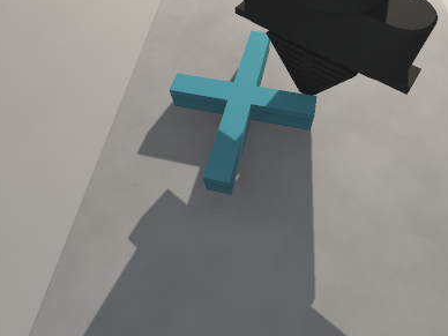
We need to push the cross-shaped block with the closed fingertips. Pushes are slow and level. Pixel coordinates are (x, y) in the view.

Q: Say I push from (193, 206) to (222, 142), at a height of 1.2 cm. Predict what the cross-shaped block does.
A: It slides along with almost no turn.
